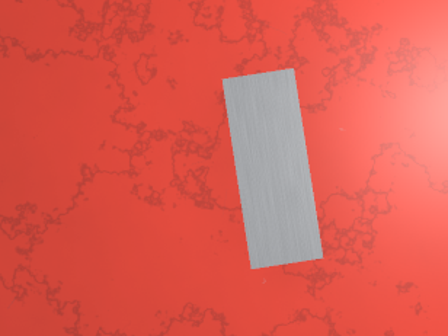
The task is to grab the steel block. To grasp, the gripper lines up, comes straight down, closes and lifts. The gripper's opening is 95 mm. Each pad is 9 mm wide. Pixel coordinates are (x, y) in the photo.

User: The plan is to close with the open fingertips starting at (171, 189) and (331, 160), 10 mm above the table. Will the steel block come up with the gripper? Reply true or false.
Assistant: true
